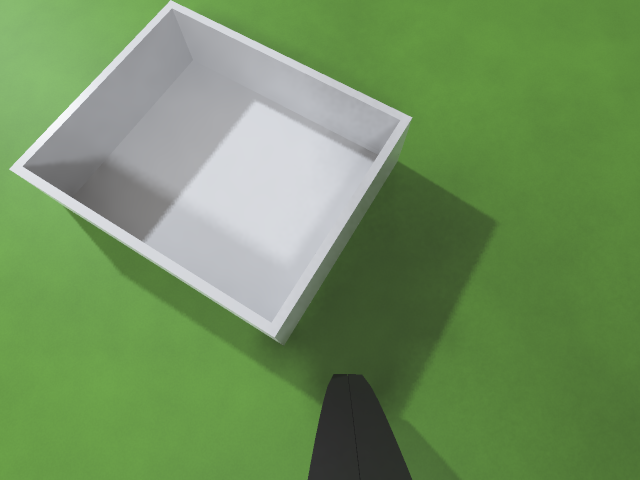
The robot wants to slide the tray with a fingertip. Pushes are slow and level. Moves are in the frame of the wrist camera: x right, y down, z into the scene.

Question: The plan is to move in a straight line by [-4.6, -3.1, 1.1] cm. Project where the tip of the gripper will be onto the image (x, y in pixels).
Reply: [242, 313]

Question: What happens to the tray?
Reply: It slides, and turns clockwise by about 10° (seen from above).

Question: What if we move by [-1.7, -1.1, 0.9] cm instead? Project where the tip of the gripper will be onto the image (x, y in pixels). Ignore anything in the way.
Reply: [307, 358]
